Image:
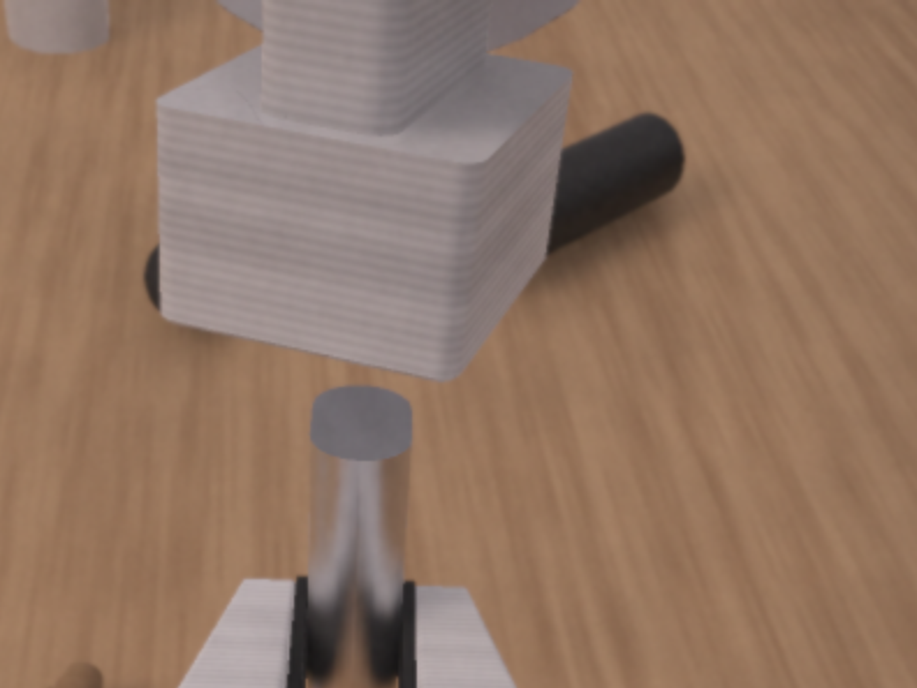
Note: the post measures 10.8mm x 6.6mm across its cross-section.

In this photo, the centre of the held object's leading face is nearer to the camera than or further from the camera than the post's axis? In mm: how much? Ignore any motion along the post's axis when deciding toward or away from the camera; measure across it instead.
5.2 mm nearer
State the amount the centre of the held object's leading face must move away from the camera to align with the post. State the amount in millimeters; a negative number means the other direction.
5.2
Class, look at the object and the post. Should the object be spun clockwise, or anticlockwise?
anticlockwise
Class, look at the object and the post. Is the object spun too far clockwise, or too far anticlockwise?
clockwise
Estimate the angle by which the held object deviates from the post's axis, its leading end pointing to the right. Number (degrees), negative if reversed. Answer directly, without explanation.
-2.0
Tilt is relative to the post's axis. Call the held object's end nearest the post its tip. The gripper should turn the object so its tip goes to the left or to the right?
So the tip goes to the right.
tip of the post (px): (361, 421)
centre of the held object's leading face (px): (366, 286)
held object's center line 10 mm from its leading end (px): (379, 104)
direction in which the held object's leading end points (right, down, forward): [-0.09, 0.79, 0.61]
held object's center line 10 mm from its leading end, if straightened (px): (373, 104)
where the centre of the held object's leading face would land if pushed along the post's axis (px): (360, 459)
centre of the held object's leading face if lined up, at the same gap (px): (367, 254)
